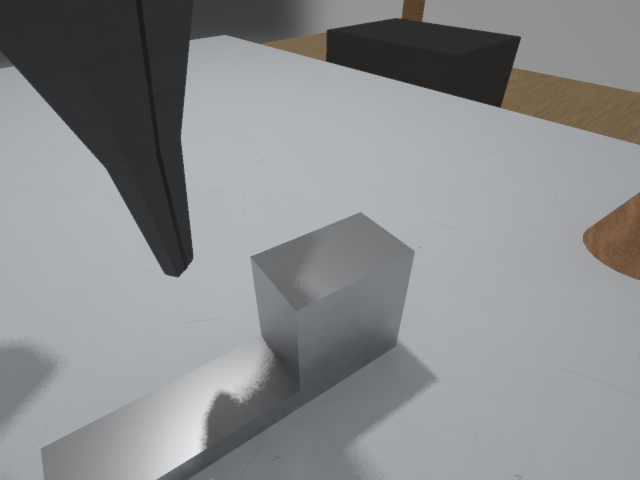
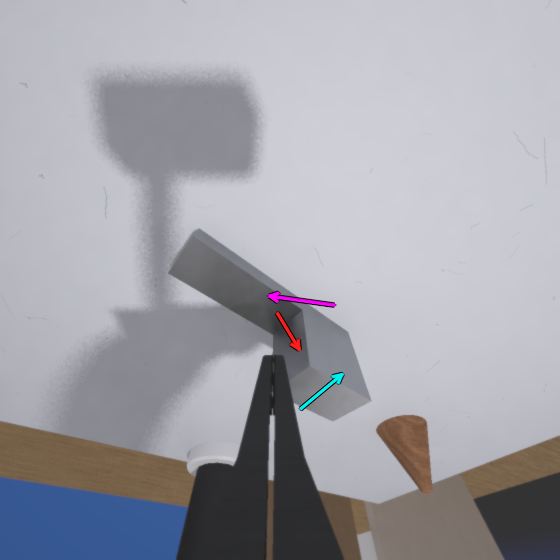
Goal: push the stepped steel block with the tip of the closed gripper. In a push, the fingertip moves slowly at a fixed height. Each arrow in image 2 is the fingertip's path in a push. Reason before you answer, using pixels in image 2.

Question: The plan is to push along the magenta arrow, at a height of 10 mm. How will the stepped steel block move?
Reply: Center of mass: [297, 340]
Path: [333, 305] to [269, 296]
Looking along the push, its line passes 27 mm right of the center of mass.
Pushing on the right turns it counterclockwise.
Answer: It slides, and turns counterclockwise by about 10° (seen from above).
